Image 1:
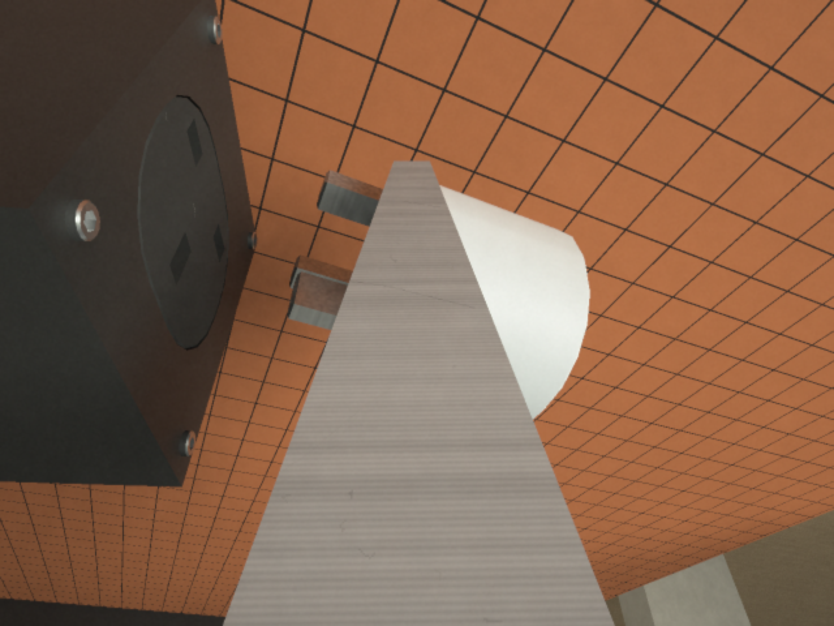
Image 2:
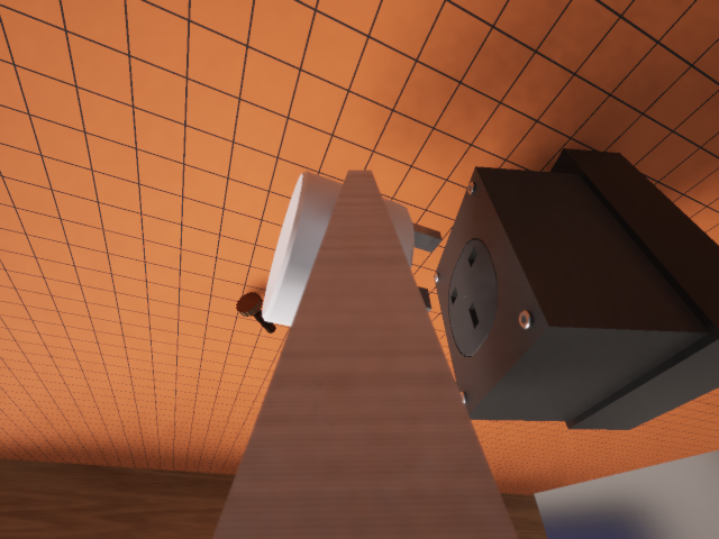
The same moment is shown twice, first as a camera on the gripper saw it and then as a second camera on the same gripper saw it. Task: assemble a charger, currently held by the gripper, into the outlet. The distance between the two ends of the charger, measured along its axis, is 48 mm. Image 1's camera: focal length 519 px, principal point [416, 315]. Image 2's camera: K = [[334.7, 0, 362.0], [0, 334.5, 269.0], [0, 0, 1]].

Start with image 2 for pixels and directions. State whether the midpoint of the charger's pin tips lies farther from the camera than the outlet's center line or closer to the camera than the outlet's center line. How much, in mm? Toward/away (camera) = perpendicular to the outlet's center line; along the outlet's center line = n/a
closer, 5.3 mm

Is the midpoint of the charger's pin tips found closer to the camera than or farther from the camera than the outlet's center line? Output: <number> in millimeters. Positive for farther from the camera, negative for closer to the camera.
-5.3

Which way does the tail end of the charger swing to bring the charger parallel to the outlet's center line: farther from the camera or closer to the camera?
farther

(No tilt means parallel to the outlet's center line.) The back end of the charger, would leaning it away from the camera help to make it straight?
Yes
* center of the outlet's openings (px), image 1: [193, 229]
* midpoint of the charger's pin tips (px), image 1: [298, 265]
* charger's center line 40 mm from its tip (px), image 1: [488, 322]
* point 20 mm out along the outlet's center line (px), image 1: [310, 236]
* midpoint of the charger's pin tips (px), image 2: [424, 284]
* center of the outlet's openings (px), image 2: [468, 297]
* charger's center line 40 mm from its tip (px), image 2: [308, 252]
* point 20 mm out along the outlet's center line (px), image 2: [413, 295]
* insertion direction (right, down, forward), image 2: [1.00, 0.05, 0.08]
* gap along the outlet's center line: 17.6 mm
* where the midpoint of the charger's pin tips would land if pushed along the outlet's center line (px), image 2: [475, 286]
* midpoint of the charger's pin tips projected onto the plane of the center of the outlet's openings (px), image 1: [201, 259]

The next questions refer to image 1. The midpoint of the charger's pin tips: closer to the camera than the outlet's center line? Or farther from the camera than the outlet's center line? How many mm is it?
farther, 4.0 mm

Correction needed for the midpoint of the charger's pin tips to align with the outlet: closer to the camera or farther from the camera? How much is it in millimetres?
closer, 4.0 mm

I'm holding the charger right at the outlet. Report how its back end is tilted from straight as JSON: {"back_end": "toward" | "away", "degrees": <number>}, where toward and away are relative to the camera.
{"back_end": "away", "degrees": 12}
